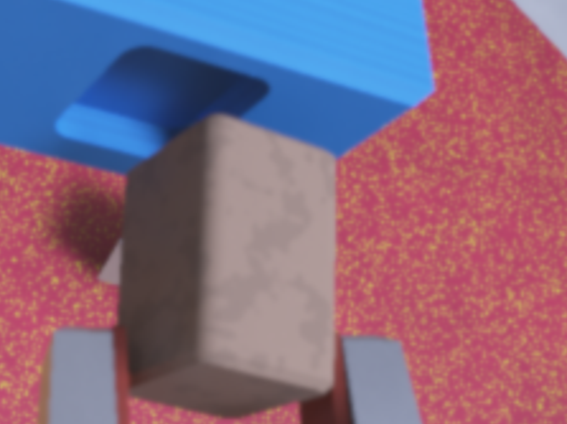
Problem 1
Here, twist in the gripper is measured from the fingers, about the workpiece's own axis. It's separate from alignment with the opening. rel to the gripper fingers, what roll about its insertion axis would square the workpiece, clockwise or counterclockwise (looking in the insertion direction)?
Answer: counterclockwise

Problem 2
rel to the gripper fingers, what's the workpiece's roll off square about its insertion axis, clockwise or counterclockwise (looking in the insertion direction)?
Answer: clockwise

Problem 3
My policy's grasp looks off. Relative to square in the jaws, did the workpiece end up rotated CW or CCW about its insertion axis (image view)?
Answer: CW

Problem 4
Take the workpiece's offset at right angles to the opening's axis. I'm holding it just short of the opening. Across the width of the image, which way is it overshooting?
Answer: To the right.

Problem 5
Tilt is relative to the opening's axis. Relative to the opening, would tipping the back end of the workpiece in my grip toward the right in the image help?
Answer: Yes

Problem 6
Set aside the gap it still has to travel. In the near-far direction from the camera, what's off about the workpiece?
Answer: It's too far from the camera.

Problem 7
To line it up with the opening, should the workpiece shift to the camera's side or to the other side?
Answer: the camera's side

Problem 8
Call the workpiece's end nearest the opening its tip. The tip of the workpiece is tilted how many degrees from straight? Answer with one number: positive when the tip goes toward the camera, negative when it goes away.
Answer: +2.8°

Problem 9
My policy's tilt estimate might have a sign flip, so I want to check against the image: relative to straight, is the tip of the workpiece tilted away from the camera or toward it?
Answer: The tip is tilted toward the camera.

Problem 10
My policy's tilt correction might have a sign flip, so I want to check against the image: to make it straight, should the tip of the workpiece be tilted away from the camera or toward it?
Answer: The tip should be tilted away from the camera.
